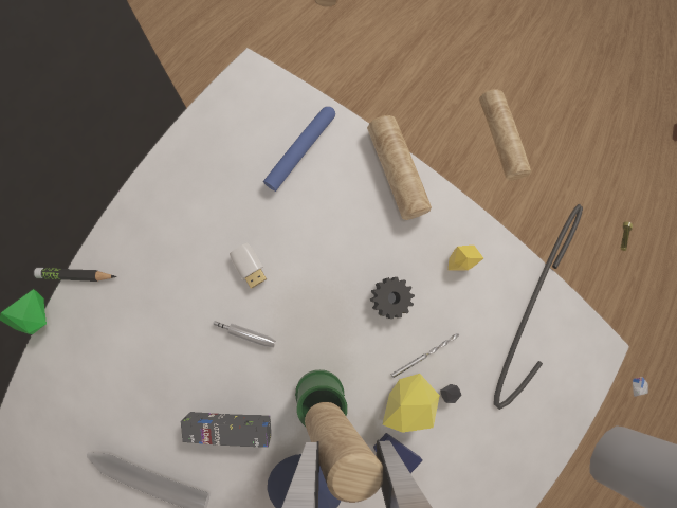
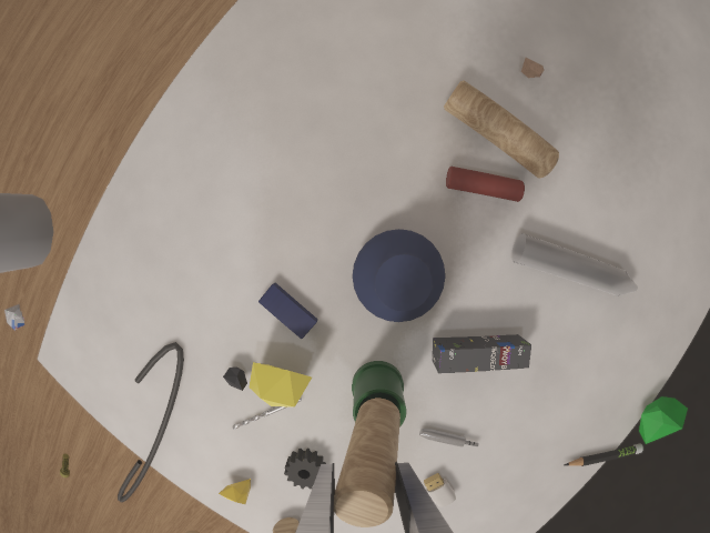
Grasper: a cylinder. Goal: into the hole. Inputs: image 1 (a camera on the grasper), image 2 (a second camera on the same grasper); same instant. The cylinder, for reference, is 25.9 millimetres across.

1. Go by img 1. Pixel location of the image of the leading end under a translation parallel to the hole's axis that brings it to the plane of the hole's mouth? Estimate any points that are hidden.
(323, 414)
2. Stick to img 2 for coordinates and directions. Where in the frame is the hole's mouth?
(379, 413)
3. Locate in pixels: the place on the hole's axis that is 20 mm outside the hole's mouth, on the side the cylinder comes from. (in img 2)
(380, 428)
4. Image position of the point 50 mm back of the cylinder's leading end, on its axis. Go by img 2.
(371, 461)
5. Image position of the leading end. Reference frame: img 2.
(379, 415)
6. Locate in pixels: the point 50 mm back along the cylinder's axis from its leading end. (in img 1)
(339, 448)
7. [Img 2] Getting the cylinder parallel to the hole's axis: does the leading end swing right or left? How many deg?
Left, 6 degrees
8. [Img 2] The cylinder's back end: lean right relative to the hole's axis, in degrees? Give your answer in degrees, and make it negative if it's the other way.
-6
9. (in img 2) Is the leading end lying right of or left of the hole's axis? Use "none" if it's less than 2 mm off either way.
none
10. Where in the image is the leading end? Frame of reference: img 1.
(324, 419)
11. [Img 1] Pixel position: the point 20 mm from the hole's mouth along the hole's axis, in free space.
(323, 418)
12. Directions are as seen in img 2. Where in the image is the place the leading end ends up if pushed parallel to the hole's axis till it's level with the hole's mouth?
(378, 407)
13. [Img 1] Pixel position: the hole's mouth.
(322, 409)
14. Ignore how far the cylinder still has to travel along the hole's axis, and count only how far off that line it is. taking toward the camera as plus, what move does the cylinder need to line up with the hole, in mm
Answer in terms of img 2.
-4 mm
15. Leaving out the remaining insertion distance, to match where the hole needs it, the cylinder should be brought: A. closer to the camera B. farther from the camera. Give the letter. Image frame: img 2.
B
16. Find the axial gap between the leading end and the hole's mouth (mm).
10 mm
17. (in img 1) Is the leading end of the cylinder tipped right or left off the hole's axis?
Left
